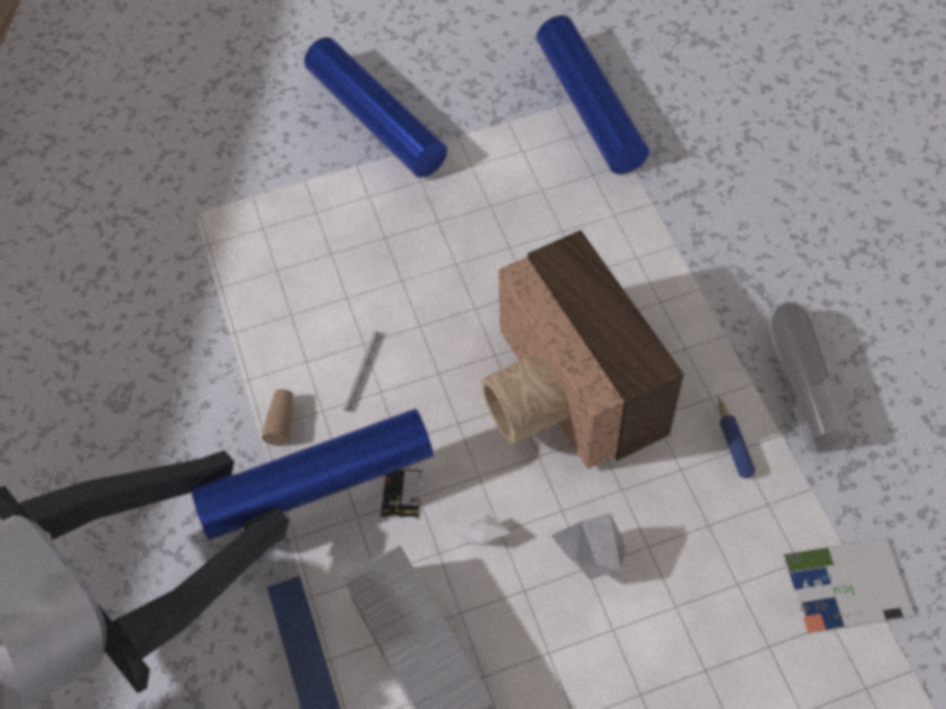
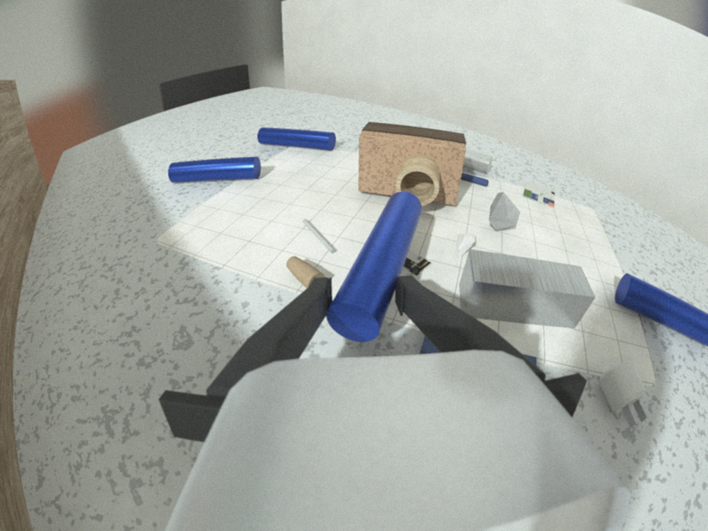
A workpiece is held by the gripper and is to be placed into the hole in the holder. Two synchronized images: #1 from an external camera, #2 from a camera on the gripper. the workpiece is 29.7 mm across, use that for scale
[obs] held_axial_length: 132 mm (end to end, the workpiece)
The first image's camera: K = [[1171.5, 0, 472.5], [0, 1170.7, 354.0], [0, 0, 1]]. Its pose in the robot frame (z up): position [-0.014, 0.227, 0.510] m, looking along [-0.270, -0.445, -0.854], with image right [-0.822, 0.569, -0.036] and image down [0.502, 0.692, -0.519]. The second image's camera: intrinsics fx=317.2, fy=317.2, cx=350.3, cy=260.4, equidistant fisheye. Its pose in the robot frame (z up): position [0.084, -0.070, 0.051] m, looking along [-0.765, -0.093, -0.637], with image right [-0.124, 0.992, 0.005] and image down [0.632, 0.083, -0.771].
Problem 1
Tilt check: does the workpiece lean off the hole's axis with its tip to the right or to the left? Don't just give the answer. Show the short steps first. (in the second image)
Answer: Tip at [404, 207]
50 mm back along its center line: [390, 239]
If it were straight, that would be at [396, 241]
The difference has a component of 6.2 px to the left
At about 1.41 px/mm, that's 6.2 / 1.41 = 4.4 mm
Its rear end leans asin(4.4 / 50) = 5° that way, so its tip points to the right
Answer: Right
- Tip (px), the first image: [424, 432]
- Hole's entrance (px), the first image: [497, 411]
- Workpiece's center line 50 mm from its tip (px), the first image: [341, 463]
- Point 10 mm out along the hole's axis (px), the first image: [481, 418]
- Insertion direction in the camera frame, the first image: [0.89, -0.41, 0.21]
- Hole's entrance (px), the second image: [417, 187]
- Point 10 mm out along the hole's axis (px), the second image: [416, 191]
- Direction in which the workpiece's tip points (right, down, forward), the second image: [0.34, -0.59, 0.73]
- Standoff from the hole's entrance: 42.9 mm
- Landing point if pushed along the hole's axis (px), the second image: [409, 186]
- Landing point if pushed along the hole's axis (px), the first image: [491, 401]
